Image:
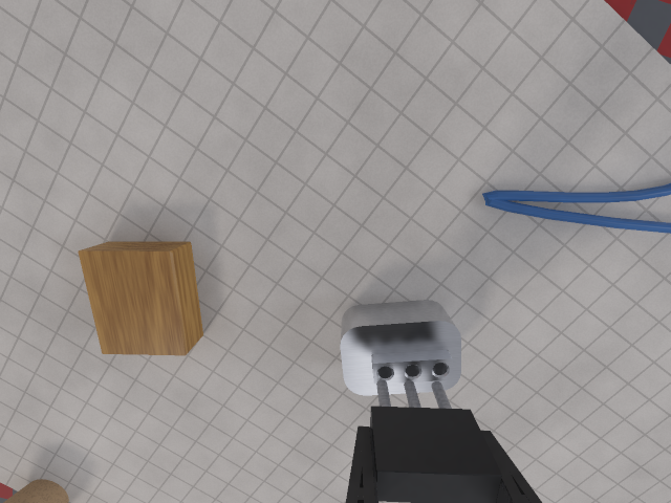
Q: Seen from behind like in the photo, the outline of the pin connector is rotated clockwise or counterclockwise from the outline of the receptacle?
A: clockwise
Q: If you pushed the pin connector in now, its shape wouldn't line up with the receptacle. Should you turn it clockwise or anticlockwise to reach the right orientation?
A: Turn it anticlockwise.
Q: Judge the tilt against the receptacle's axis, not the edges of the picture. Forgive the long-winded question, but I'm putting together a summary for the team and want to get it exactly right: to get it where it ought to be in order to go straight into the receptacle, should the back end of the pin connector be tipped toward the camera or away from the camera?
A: Toward
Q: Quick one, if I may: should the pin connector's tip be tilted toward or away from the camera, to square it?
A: Away
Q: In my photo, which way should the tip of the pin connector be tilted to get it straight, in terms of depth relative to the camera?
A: Away from the camera
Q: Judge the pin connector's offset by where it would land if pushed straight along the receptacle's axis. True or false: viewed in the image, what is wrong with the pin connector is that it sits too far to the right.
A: False
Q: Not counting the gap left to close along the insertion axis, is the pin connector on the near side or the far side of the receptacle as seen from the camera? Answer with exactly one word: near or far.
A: far
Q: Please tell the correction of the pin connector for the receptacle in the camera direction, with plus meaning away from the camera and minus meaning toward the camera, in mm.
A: -5 mm
